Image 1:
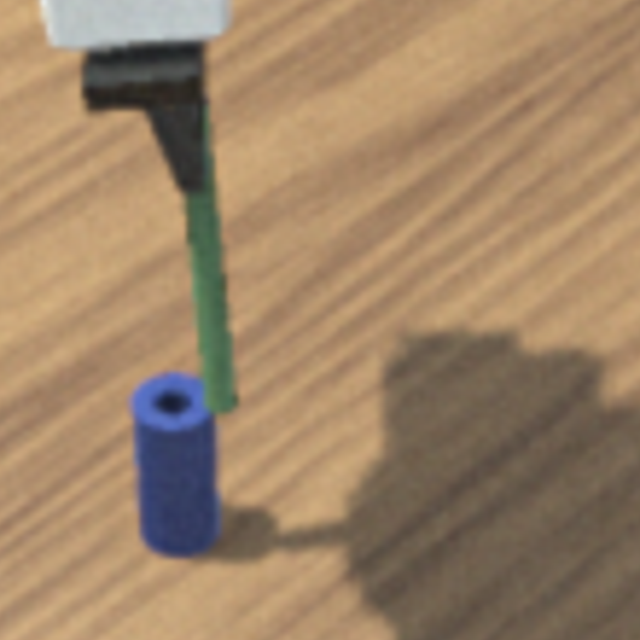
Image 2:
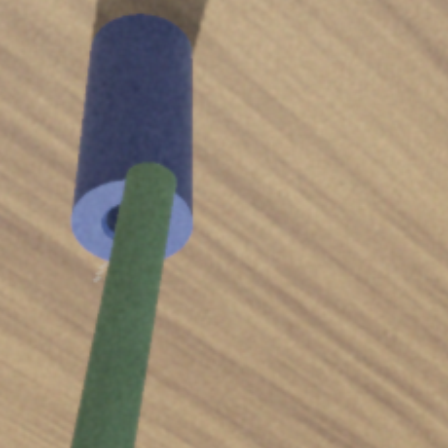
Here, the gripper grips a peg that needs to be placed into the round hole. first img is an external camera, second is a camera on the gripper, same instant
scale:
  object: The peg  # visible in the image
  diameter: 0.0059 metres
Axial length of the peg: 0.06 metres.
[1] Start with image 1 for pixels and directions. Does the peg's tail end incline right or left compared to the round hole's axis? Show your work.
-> Tip at [221, 406]
30 mm back along its center line: [207, 263]
If it were straight, that would be at [215, 274]
The difference has a component of 8.1 px left
At about 5.94 px/mm, that's 8.1 / 5.94 = 1.4 mm
Its tail end leans asin(1.4 / 30) = 3° that way, so its tip points right
Answer: Left

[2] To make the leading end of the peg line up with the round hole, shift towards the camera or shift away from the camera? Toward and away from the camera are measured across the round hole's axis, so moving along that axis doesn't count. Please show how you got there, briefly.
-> Image 1: tip at [221, 406], round hole at [173, 401]
Image 2: tip at [151, 177], round hole at [132, 223]
Let g be the gap along the axis, d the offset away from image 1's camera, and s the offset to the right in image 1
s ≈ 8.3 mm
In image 1 it looks -1.4 mm out along the axis: 0.74 g + 0.67 d - 0.01 s = -1.4
In image 2 it looks 2.0 mm across the axis (right is positive): -1.0 d - 0.06 s = 2.0
Solving: g = 0.5 mm, d = -2.5 mm
Answer: Away

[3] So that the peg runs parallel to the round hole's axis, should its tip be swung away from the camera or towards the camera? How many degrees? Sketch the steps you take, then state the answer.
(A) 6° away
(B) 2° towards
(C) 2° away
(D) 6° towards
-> If it were straight, the peg would be seen about 48° from end-on
It's seen about 54° from end-on
Its tail end leans 54 - 48 = 6° away from the camera, so its tip points towards the camera
Answer: A

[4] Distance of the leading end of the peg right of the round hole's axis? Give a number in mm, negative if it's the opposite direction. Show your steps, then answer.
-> Tip at [221, 406], round hole at [173, 401]
Gap along the axis ≈ 0.5 mm
Pushed straight in, it lands at [221, 408]
Its miss has a component of 47.6 px right
Scale that way ≈ 5.76 px/mm
Offset = 47.6 / 5.76 = 8.3 mm
Answer: 8.3
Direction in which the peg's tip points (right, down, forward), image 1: [0.03, 0.84, 0.54]
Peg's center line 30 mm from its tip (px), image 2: [107, 422]
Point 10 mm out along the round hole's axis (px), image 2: [128, 292]
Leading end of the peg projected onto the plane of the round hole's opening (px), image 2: [151, 174]
